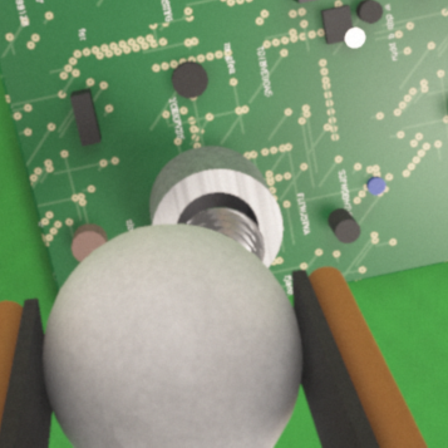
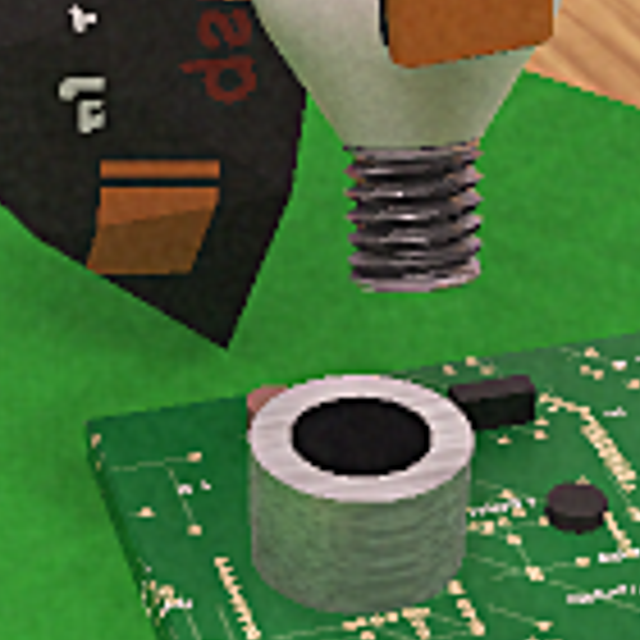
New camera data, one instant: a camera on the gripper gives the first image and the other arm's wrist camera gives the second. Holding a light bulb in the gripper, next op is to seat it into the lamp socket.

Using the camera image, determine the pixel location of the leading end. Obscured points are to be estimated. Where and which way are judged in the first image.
(223, 245)

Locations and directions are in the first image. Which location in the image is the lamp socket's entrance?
(217, 231)

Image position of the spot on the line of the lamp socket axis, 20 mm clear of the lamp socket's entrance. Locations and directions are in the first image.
(231, 279)

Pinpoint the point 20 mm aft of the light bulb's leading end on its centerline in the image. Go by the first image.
(195, 305)

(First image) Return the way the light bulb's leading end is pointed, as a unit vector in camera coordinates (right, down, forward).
[0.28, -0.26, 0.92]

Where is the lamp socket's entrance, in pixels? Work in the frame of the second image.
(361, 436)

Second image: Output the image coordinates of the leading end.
(415, 279)

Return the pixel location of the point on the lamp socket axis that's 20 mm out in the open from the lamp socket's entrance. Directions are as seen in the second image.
(367, 269)

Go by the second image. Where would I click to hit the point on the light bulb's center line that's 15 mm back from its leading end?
(412, 126)

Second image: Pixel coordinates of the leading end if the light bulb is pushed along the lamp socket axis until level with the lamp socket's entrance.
(406, 428)

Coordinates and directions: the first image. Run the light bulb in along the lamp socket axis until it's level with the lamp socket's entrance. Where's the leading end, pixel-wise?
(212, 205)

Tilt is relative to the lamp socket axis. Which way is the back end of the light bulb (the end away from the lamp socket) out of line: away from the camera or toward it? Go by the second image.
Away from the camera

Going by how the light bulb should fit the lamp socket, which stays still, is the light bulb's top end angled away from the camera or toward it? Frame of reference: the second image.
The top end is angled 18 degrees away from the camera.

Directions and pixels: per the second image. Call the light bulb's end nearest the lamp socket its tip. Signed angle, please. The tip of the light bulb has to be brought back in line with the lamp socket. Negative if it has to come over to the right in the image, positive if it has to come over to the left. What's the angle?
4°

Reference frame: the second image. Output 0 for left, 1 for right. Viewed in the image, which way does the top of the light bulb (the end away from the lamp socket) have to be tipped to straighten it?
1

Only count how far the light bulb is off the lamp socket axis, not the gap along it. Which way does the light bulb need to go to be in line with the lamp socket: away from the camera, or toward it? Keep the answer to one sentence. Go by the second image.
It needs to go toward the camera.

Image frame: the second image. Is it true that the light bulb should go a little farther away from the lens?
No
